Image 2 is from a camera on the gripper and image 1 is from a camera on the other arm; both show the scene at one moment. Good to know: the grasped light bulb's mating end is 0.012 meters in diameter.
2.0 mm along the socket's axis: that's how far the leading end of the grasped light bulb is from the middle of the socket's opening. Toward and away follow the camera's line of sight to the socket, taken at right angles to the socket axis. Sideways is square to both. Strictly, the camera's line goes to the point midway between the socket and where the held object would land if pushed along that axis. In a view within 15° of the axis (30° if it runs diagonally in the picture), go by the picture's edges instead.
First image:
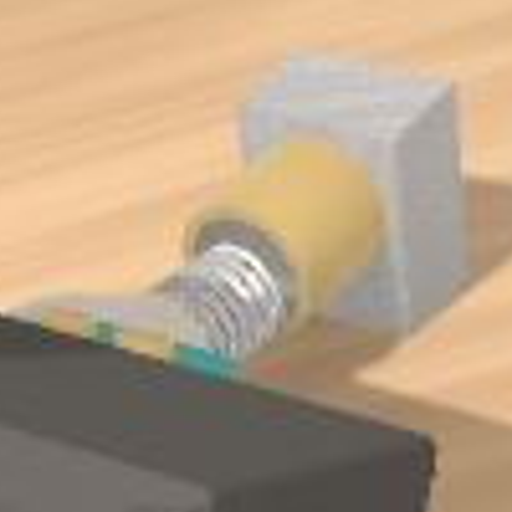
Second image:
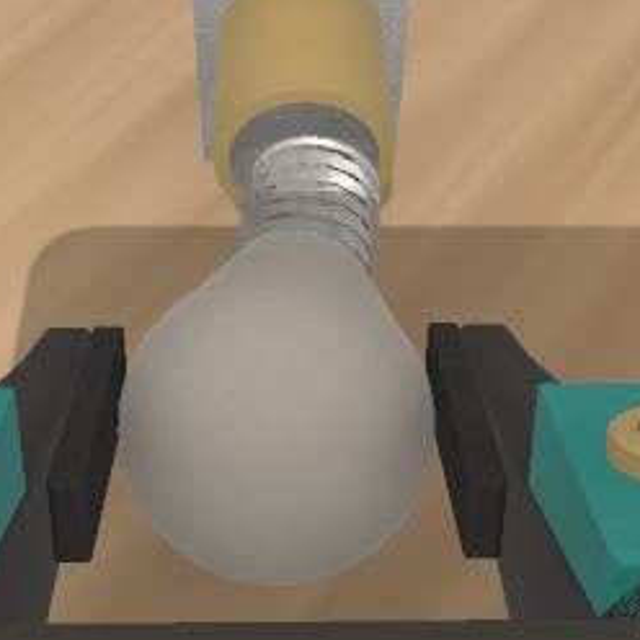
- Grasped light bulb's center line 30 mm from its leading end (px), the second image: (270, 463)
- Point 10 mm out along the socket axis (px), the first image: (194, 321)

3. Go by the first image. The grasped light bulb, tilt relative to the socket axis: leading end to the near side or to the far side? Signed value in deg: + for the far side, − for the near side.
-5

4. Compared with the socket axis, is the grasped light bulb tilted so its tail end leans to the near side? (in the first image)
No
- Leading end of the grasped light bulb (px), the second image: (315, 181)
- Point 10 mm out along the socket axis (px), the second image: (306, 243)
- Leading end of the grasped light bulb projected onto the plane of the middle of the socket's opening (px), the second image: (315, 165)
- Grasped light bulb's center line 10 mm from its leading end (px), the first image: (183, 335)
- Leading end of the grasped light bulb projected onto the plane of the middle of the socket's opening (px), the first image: (254, 281)
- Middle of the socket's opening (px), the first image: (245, 273)

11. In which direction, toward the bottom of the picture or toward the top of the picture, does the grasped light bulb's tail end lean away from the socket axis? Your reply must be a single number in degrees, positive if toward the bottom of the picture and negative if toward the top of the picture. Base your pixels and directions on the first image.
-6

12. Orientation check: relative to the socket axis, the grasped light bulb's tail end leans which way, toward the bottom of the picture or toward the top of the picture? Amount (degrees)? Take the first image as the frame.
Up, 6°
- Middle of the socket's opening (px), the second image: (303, 160)
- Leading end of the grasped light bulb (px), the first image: (244, 291)
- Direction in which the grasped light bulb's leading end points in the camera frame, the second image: [0.13, -0.80, 0.58]

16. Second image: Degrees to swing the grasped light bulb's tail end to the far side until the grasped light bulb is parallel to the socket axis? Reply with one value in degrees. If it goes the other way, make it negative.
0

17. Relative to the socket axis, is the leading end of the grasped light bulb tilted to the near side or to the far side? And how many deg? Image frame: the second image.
0°
